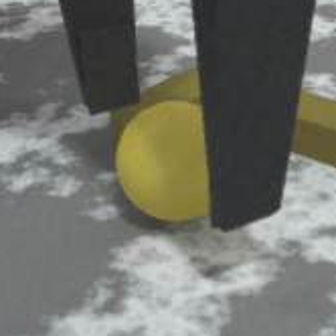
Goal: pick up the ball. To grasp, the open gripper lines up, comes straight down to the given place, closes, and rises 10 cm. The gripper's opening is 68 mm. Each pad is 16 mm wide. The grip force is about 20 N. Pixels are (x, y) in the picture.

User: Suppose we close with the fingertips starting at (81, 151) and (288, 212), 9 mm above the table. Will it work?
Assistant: Yes
